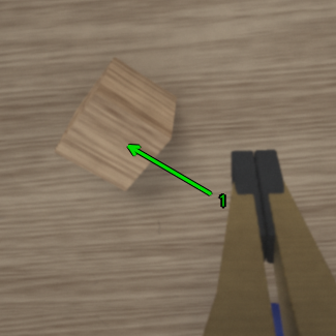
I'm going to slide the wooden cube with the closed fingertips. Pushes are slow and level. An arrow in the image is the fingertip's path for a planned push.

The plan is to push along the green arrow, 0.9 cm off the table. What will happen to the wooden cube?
It slides, and turns clockwise by about 25° (seen from above).
